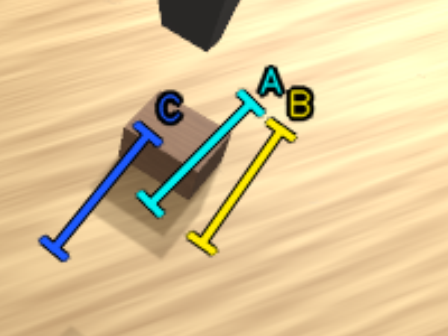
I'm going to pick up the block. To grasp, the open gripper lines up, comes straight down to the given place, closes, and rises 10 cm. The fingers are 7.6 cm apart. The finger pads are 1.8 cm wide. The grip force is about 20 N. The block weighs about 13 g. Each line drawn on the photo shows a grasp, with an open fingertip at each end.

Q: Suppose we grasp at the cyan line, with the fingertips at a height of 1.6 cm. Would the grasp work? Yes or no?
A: Yes
